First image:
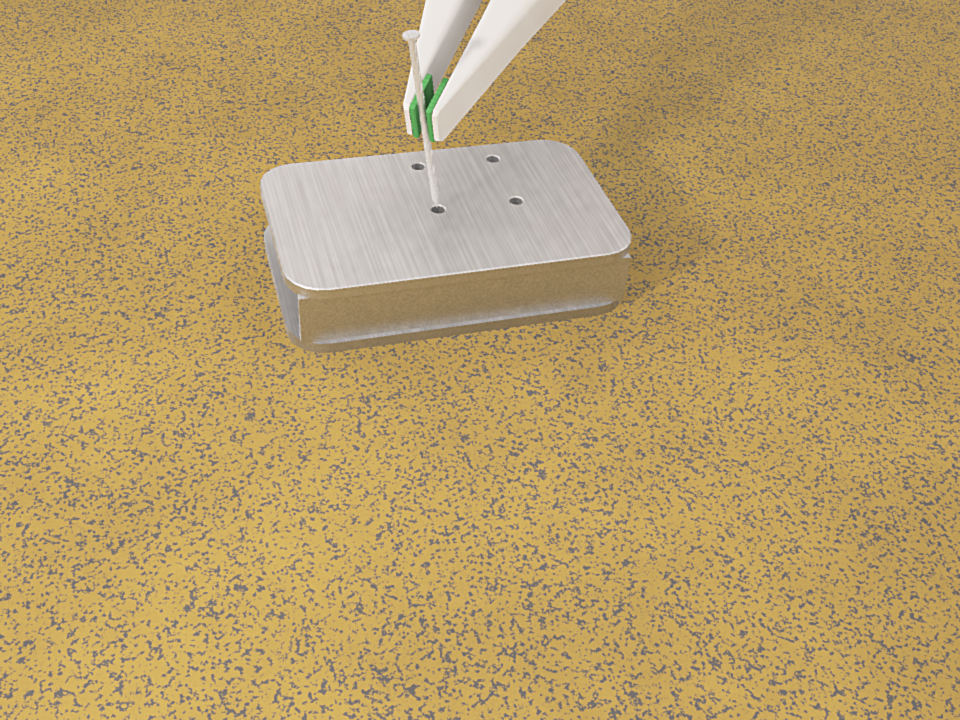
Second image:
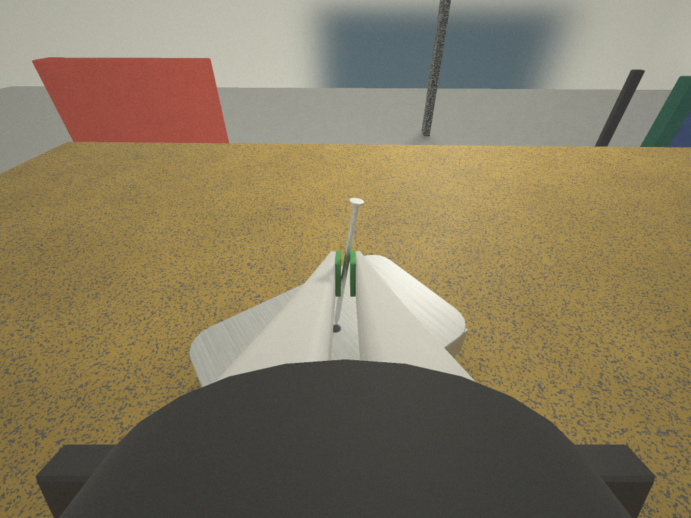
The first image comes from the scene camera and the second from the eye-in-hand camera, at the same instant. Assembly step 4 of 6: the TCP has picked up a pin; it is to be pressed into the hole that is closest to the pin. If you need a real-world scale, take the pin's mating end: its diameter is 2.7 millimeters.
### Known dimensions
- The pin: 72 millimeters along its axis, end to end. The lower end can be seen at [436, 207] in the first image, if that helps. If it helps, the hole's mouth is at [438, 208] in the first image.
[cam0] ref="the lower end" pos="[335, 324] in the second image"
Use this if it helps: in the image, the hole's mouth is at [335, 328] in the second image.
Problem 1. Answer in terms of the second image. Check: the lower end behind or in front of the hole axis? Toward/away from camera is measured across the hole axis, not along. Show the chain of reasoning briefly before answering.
The second image: lower end at [335, 324], hole at [335, 328]
The first image: lower end at [436, 207], hole at [438, 208]
Let g be the gap along the axis, d the offset away from the second image's camera, and s the offset to the right in the second image
s ≈ 0.1 mm
In the second image it looks 1.8 mm out along the axis: 0.64 g + 0.77 d = 1.8
In the first image it looks 0.6 mm out along the axis: 0.83 g - 0.53 d + 0.16 s = 0.6
Solving: g = 1.4 mm, d = 1.1 mm
So: Behind
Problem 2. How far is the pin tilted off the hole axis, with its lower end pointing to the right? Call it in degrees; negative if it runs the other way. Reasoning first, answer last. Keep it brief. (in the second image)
Lower end at [335, 324]
50 mm back along its center line: [349, 245]
If it were straight, that would be at [333, 249]
The difference has a component of 15.9 px to the right
At about 2.25 px/mm, that's 15.9 / 2.25 = 7.1 mm
Its rear end leans asin(7.1 / 50) = 8° that way, so its lower end points to the left
So: -8
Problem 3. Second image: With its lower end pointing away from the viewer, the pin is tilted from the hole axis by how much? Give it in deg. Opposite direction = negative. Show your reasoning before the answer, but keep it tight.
If it were straight, the pin would be seen about 40° from end-on
It's seen about 45° from end-on
Its rear end leans 45 - 40 = 5° away from the viewer, so its lower end points toward the viewer
So: -5
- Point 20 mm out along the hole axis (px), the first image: [440, 163]
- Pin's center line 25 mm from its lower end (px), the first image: [428, 151]
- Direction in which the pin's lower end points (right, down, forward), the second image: [-0.14, 0.83, 0.54]
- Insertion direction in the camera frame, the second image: [0.00, 0.79, 0.62]
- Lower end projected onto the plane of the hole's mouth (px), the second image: [335, 326]
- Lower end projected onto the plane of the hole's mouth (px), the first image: [436, 210]
